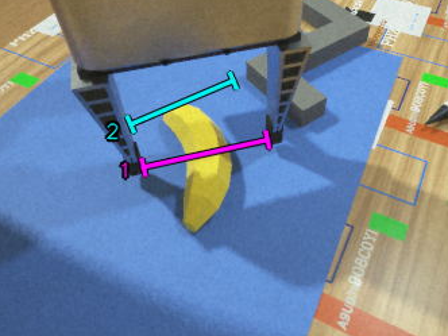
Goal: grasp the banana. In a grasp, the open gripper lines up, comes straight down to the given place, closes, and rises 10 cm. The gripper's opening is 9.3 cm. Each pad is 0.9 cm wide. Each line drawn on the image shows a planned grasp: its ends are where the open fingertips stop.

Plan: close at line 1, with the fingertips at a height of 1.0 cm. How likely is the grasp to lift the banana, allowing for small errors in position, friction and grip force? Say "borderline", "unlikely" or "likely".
likely
